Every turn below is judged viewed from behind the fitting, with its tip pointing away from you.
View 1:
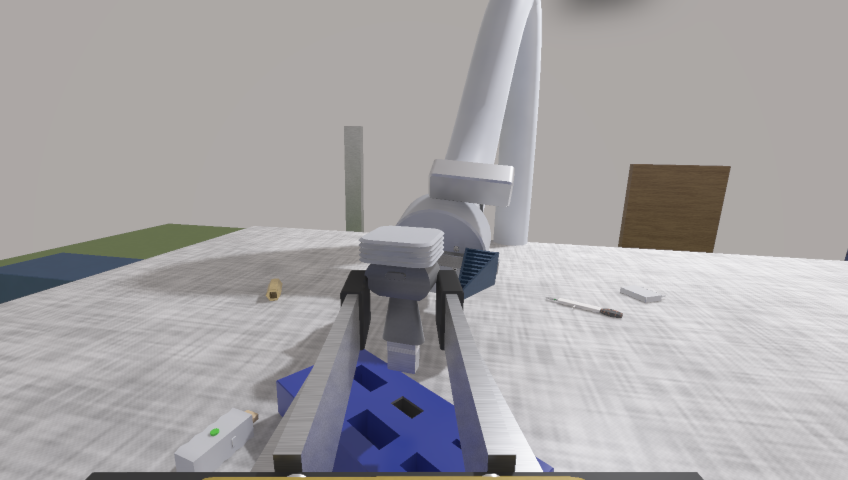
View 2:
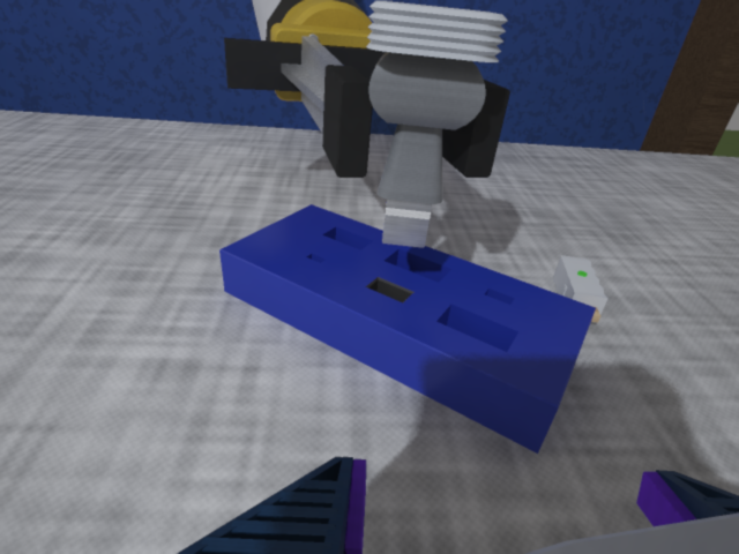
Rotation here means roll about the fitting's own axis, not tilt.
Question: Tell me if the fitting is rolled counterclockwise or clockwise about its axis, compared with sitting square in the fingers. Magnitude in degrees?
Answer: Clockwise, 18°

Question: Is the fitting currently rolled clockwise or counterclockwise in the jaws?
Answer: Clockwise
